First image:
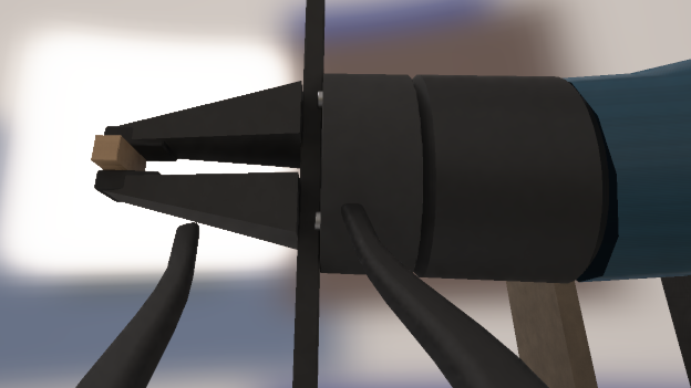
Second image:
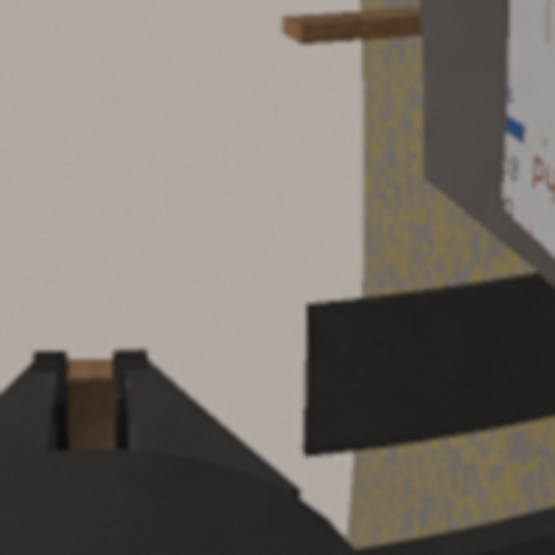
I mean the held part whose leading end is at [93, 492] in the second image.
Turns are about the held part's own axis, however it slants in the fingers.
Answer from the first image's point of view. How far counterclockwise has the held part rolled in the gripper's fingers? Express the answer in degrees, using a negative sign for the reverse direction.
0
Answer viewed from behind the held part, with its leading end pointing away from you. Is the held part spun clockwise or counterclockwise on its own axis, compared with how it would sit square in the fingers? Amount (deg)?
0°
